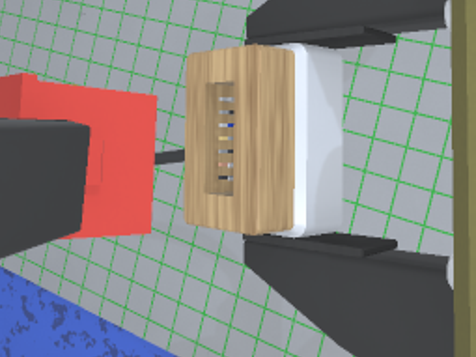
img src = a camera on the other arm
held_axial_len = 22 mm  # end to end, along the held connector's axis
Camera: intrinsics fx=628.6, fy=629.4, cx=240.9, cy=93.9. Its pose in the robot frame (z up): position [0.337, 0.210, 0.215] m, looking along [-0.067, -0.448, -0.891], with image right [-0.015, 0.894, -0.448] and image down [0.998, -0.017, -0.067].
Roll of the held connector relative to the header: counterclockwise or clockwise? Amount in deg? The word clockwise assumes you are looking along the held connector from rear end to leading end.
counterclockwise, 1 degree
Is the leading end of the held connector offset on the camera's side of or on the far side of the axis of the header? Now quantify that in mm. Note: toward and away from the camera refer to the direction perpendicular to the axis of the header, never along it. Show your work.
Leading end at [141, 163], header at [218, 138]
Gap along the axis ≈ 23.0 mm
Pushed straight in, it lands at [247, 160]
Its miss has a component of 28.9 px towards the camera
Scale that way ≈ 3.72 px/mm
Offset = 28.9 / 3.72 = 7.8 mm
So: camera's side, 7.8 mm
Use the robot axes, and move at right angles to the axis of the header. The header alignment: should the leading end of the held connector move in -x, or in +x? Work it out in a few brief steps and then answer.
Move down in the image ≈ -4.1 mm, along [1.00, 0.03, 0.01]
Move away from the camera ≈ 7.8 mm, along [0.03, -0.94, -0.33]
x: -4.1 × 1.0 + 7.8 × 0.03 = -3.9 mm
So: -x
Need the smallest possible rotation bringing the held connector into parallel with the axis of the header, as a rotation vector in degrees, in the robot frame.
[0, 2, 1]
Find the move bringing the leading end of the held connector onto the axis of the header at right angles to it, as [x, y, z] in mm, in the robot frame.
[-3.9, -7.4, -2.6]
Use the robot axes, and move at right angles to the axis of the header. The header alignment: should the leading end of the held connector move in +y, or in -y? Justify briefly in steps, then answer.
Move down in the image ≈ -4.1 mm, along [1.00, 0.03, 0.01]
Move away from the camera ≈ 7.8 mm, along [0.03, -0.94, -0.33]
y: -4.1 × 0.03 + 7.8 × -0.94 = -7.5 mm
So: -y
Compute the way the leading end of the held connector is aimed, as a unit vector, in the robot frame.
[0.04, 0.34, -0.94]
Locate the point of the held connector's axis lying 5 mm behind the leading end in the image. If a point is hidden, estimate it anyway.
[113, 162]
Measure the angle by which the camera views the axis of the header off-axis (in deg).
48 degrees
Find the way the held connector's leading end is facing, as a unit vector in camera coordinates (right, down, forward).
[0.72, 0.10, 0.69]
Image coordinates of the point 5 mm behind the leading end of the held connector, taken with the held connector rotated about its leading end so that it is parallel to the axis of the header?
[113, 163]
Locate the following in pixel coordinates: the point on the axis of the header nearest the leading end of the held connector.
[113, 137]
